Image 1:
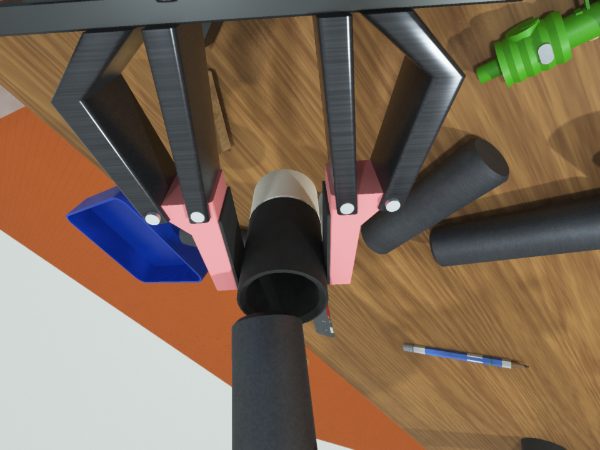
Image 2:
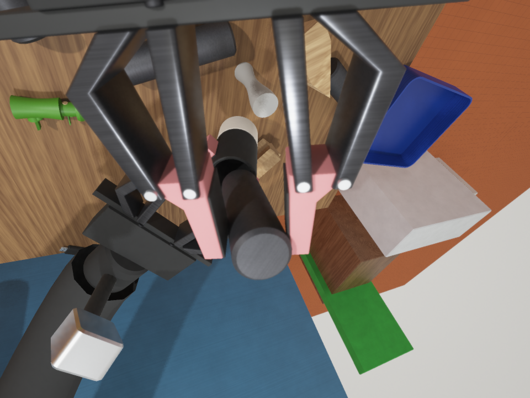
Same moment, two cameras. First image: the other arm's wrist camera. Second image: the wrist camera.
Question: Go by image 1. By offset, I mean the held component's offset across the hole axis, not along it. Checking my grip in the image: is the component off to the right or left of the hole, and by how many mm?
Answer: Left, 5.9 mm
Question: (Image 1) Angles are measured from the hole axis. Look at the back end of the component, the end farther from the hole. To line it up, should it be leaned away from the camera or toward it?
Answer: Toward it
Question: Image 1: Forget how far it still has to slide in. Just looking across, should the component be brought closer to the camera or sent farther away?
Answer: closer
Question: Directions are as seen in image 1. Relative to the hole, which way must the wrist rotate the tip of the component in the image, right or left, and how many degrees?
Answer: Right, 7 degrees
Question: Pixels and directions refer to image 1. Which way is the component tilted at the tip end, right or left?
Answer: Left
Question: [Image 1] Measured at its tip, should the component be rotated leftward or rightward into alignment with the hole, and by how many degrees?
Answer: Rightward, 7°
